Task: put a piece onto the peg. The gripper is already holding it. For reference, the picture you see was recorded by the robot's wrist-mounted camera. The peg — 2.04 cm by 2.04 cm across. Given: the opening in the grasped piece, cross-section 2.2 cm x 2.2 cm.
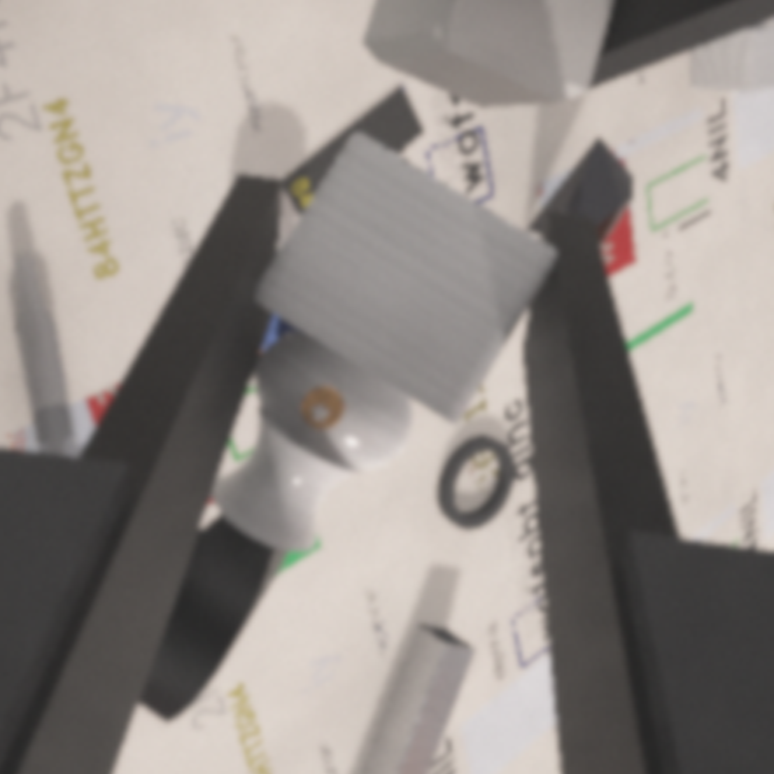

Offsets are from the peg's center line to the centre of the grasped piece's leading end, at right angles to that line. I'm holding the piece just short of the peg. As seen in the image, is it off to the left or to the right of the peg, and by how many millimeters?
To the right, 3 mm
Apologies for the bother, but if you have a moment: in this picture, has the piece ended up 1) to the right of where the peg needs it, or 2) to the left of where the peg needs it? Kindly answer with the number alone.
1
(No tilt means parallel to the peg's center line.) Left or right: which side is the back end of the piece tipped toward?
Left
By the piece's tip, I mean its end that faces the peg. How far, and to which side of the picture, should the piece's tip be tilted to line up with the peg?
15.1° to the left
